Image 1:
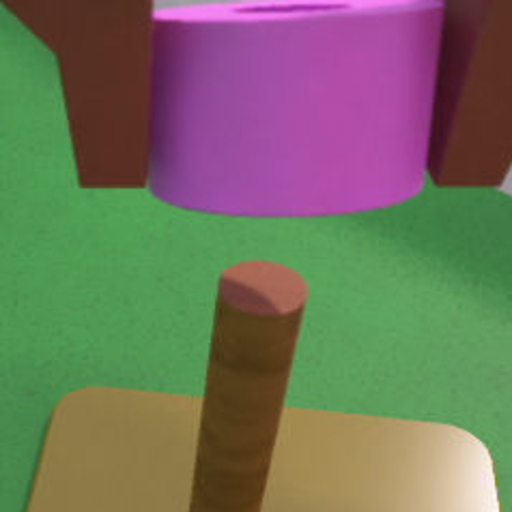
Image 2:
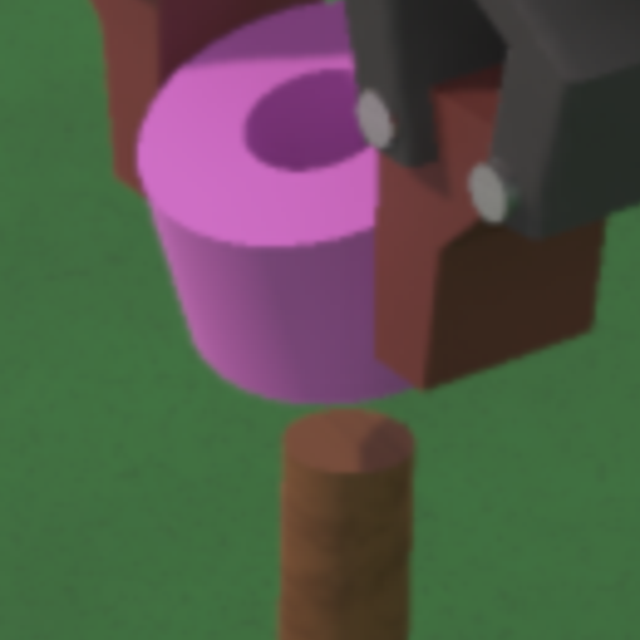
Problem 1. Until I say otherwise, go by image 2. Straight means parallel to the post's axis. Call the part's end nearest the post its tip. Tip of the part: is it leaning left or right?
Right.
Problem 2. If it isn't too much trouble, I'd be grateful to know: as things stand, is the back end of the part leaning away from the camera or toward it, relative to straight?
Toward
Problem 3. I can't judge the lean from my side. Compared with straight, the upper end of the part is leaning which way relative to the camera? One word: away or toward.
toward
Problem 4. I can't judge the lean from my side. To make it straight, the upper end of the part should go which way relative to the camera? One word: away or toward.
away
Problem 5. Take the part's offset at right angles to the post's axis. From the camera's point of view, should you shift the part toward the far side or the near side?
The near side
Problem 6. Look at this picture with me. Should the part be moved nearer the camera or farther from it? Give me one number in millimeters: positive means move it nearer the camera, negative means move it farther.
+0.7 mm
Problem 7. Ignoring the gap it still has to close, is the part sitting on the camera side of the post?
No
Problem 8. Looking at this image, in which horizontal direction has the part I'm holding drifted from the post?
To the right.
